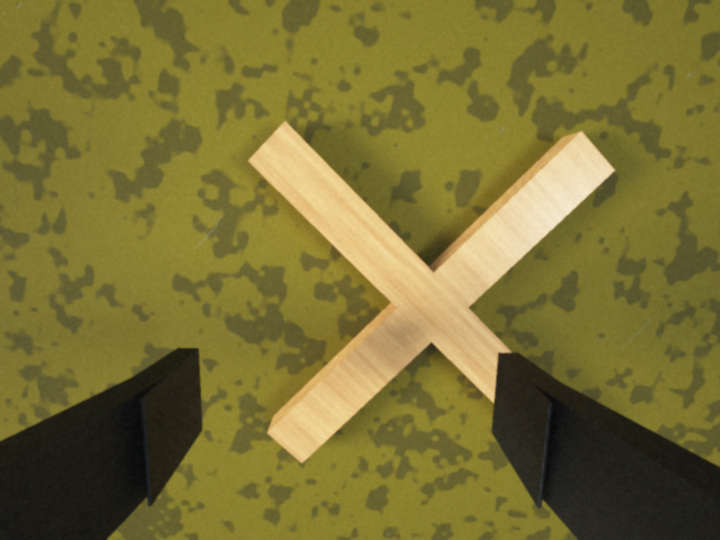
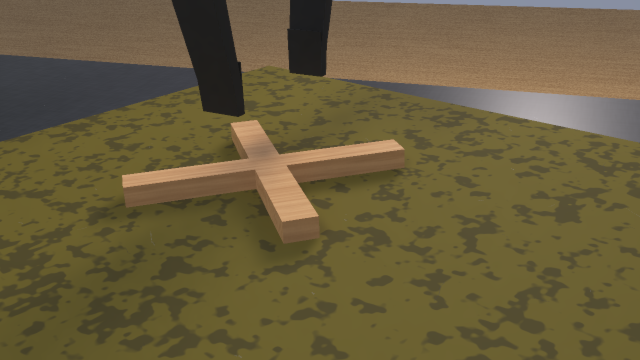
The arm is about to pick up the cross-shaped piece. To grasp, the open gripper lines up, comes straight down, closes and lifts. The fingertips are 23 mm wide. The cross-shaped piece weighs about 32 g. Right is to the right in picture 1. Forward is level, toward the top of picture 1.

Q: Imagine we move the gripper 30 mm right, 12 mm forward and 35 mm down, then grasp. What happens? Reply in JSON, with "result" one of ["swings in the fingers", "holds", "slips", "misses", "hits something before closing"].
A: {"result": "holds"}

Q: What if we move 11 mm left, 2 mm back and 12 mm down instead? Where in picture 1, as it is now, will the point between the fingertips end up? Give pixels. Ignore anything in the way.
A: [312, 380]
